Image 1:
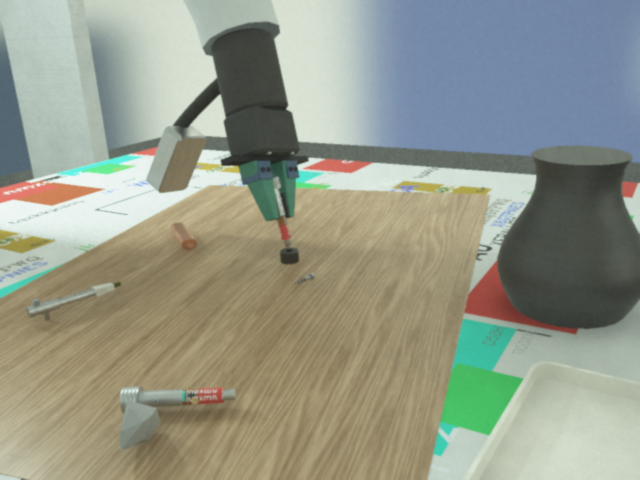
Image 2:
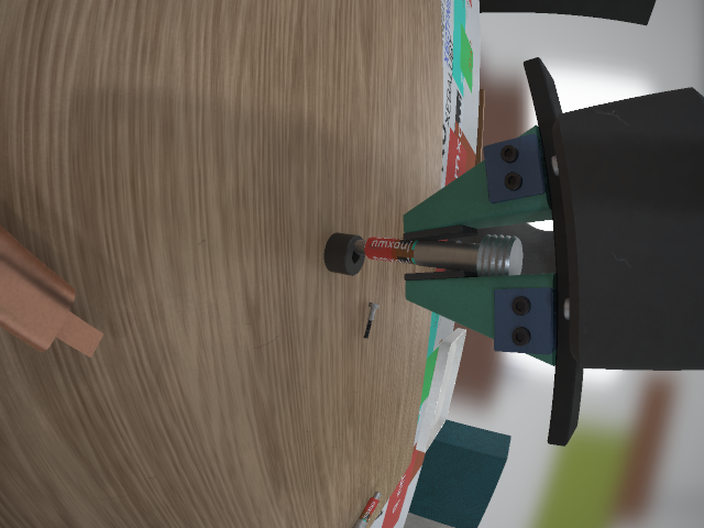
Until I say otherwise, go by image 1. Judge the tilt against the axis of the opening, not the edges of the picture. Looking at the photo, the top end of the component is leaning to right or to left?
left
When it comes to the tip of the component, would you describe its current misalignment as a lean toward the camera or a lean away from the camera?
Toward
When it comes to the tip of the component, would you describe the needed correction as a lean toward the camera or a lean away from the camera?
Away
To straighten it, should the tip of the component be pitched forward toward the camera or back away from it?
The tip should be pitched back away from the camera.
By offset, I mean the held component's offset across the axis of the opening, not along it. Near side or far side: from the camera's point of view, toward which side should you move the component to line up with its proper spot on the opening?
Near side
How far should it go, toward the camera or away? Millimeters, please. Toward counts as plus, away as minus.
+5.2 mm
